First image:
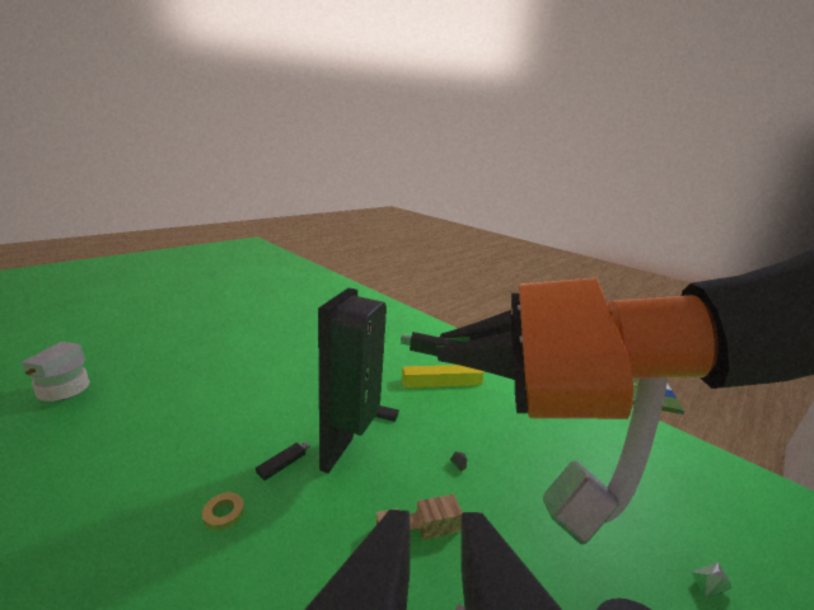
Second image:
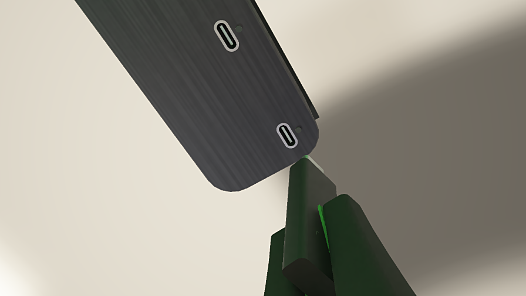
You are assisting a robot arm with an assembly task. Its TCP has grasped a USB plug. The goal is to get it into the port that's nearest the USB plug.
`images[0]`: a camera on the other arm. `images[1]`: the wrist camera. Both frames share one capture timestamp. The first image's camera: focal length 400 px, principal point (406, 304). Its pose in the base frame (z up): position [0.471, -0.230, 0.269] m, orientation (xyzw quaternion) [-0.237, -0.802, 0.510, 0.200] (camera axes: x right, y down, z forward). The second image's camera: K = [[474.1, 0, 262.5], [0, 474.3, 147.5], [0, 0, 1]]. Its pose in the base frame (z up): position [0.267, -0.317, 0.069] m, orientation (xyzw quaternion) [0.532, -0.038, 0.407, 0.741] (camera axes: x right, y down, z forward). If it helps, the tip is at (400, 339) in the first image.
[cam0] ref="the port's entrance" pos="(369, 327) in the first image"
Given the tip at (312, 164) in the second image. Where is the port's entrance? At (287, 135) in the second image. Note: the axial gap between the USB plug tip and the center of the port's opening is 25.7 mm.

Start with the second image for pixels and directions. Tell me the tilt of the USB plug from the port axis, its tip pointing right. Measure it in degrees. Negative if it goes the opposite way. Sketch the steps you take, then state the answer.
Tip at (312, 164)
30 mm back along its center line: (313, 229)
If it were straight, that would be at (336, 226)
The difference has a component of 22.7 px left
At about 4.29 px/mm, that's 22.7 / 4.29 = 5.3 mm
Its back end leans asin(5.3 / 30) = 10° that way, so its tip points right
Answer: 10

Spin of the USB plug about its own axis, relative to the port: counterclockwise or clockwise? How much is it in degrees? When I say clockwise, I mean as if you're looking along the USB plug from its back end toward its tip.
15° counterclockwise

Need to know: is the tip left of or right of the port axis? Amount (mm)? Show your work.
Tip at (312, 164), port at (287, 135)
Gap along the axis ≈ 25.7 mm
Pushed straight in, it lands at (299, 128)
Its miss has a component of 13.7 px right
Scale that way ≈ 2.96 px/mm
Offset = 13.7 / 2.96 = 4.6 mm
Answer: 4.6 mm right

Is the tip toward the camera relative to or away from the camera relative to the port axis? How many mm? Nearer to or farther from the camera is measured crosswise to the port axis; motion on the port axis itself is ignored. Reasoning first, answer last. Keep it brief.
The second image: tip at (312, 164), port at (287, 135)
The first image: tip at (400, 339), port at (369, 327)
Let g be the gap along the axis, d the offset away from the second image's camera, and s the offset to the right in the second image
s ≈ 4.6 mm
In the second image it looks 10.3 mm out along the axis: 0.45 g + 0.89 d - 0.03 s = 10.3
In the first image it looks 22.6 mm out along the axis: 0.94 g - 0.11 d - 0.34 s = 22.6
Solving: g = 25.6 mm, d = -1.2 mm
Answer: 1.2 mm toward

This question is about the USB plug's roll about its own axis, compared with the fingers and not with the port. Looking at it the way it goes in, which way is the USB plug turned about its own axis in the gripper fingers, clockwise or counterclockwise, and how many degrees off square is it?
5° counterclockwise

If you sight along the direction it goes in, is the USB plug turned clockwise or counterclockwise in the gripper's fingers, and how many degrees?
Counterclockwise, 5 degrees
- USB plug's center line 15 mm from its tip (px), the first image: (422, 343)
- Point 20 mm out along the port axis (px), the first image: (395, 333)
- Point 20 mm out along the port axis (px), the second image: (296, 163)
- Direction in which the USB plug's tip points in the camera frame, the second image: [0.09, -0.48, 0.88]
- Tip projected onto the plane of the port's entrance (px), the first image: (366, 330)
